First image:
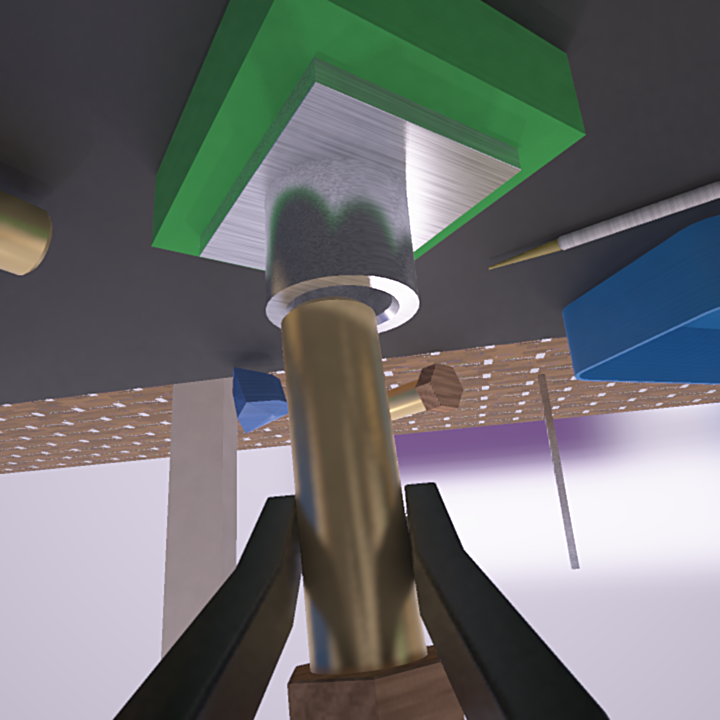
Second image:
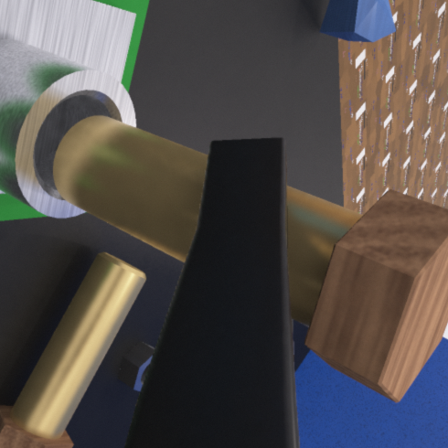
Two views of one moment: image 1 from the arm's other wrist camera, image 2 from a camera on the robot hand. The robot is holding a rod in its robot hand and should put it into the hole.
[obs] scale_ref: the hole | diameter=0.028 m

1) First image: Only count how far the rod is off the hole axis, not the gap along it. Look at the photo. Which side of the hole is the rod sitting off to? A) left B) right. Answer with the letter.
A

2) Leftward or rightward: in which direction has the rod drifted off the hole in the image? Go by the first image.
Leftward

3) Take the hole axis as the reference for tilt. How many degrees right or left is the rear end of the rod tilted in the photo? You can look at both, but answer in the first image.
4° right.

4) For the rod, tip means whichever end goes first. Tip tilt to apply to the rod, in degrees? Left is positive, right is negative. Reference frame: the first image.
-4°

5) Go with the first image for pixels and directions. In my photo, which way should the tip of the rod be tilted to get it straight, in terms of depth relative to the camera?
Toward the camera

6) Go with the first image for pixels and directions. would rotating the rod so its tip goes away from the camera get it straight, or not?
no
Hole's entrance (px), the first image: (343, 310)
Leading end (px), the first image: (327, 315)
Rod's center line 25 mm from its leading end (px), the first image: (337, 400)
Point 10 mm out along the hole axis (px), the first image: (345, 344)
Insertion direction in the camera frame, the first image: [-0.07, -0.95, 0.32]
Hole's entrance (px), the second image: (81, 146)
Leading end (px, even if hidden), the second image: (88, 159)
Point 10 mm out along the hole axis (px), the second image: (106, 158)
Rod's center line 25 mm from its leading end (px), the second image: (150, 187)
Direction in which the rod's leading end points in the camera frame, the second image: [-0.78, -0.35, 0.51]
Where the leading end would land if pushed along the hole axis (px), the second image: (86, 158)
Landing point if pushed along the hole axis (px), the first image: (327, 312)
